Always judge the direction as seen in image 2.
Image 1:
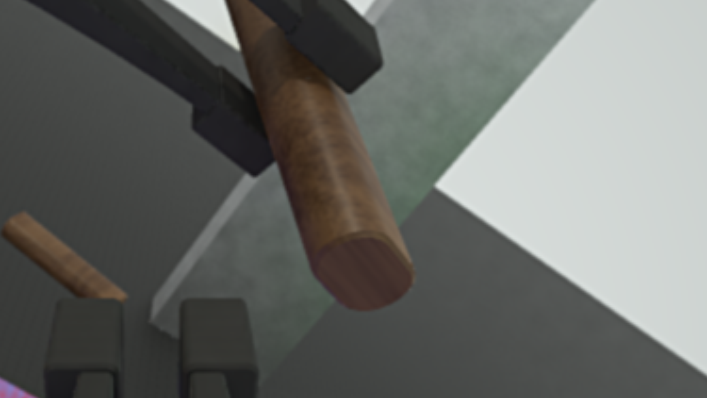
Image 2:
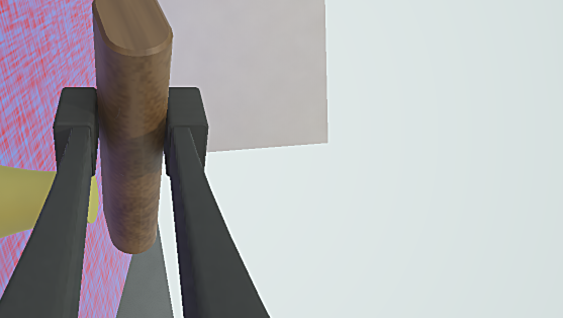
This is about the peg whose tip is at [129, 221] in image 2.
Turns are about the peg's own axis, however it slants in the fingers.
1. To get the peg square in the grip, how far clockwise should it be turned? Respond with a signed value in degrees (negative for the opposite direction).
+14.2
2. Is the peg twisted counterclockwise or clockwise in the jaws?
Counterclockwise
